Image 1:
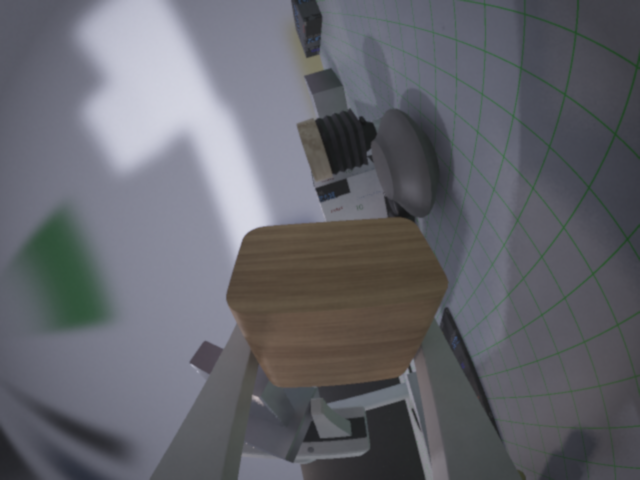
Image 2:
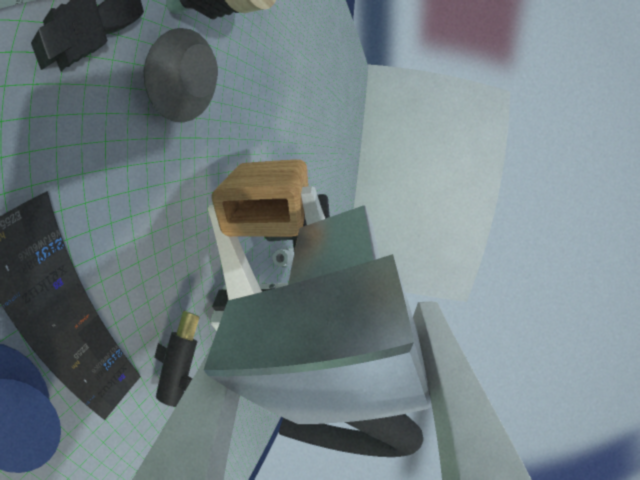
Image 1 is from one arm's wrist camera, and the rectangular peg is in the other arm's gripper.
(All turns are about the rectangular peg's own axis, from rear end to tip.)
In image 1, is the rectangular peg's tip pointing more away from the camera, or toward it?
toward
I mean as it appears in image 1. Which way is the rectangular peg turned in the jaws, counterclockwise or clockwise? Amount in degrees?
22° clockwise
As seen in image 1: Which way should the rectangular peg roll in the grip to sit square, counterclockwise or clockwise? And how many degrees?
22° counterclockwise
